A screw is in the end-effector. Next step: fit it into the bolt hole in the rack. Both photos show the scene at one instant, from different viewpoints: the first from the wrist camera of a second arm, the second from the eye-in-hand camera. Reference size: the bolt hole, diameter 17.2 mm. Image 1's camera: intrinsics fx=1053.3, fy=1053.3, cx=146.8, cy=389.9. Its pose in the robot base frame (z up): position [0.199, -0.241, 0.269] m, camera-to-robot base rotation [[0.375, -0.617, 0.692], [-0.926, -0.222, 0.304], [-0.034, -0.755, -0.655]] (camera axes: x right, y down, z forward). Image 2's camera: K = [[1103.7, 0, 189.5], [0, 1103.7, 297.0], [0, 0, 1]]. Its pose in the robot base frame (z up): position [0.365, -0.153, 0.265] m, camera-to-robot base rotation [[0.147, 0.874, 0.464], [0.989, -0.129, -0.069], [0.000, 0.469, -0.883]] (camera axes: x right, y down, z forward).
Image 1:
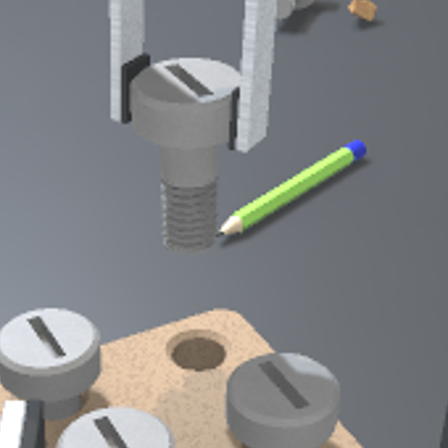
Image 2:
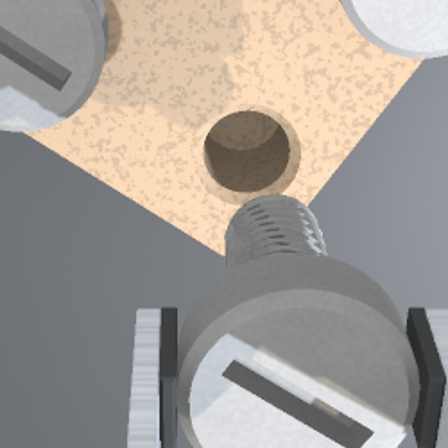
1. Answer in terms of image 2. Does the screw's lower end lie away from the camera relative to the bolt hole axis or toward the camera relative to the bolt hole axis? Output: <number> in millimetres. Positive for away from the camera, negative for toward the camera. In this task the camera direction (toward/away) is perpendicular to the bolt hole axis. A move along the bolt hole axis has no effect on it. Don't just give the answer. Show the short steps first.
Image 2: tip at [272, 237], bolt hole at [246, 156]
Image 1: tip at [189, 240], bolt hole at [198, 349]
Let g be the gap along the axis, d the offset away from image 2's camera, and s the offset to the right in image 2
s ≈ 2.5 mm
In image 2 it looks 13.6 mm out along the axis: 0.36 g + 0.93 d - 0.02 s = 13.6
In image 1 it looks 31.4 mm out along the axis: 0.78 g + 0.59 d + 0.21 s = 31.4
Solving: g = 40.3 mm, d = -0.9 mm
Answer: -0.9

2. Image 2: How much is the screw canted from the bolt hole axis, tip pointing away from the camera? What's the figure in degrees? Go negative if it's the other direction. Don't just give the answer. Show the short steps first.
If it were straight, the screw would be seen about 25° from end-on
It's seen about 25° from end-on
Its rear end leans 25 - 25 = 0°
Answer: 0
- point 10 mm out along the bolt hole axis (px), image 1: [198, 324]
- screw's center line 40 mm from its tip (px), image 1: [188, 112]
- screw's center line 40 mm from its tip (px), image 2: [292, 365]
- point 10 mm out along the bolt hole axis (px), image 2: [249, 174]
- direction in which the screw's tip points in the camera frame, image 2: [0.00, -0.47, 0.88]
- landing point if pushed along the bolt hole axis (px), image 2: [259, 150]
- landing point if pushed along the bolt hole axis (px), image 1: [190, 349]
